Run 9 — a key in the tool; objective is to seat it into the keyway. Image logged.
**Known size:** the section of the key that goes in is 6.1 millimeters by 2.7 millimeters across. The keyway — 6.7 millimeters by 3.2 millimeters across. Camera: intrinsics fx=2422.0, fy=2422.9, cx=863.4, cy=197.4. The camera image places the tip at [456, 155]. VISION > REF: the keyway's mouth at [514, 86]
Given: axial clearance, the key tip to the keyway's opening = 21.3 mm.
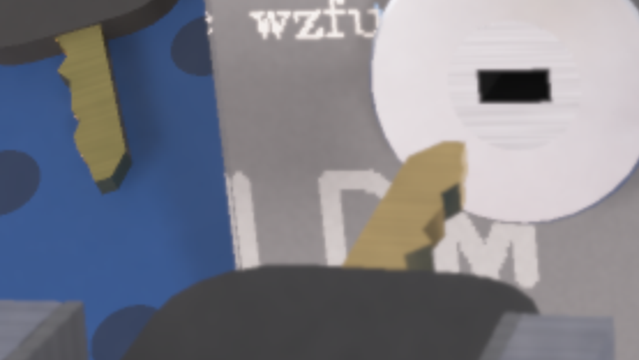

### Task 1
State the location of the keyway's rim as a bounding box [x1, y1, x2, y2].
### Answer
[476, 68, 552, 104]
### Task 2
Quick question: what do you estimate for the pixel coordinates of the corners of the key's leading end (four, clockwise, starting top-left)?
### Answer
[443, 140], [465, 141], [468, 170], [446, 169]
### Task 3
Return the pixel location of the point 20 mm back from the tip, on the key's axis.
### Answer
[387, 276]
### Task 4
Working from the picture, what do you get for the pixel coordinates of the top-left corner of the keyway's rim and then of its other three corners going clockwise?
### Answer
[476, 69], [549, 68], [552, 102], [479, 104]
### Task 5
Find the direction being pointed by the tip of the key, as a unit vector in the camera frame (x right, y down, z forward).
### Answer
[0.11, -0.46, 0.88]
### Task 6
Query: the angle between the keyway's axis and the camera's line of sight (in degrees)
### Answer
18.8°
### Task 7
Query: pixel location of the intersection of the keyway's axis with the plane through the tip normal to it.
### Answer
[466, 155]
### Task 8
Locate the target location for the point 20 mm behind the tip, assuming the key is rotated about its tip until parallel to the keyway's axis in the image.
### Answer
[400, 235]
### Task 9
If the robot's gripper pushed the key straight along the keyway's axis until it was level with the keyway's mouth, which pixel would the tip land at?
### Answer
[505, 86]
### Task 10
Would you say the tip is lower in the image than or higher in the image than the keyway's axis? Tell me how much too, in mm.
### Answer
0 mm
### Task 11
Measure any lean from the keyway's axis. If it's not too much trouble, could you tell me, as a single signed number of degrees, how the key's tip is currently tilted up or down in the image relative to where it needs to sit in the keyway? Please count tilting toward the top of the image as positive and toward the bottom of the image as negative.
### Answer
+9.7°
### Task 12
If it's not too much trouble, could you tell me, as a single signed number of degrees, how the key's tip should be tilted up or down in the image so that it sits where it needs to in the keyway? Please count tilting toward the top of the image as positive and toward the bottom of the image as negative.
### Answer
-9.7°
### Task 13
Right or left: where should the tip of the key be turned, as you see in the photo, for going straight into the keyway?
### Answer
left
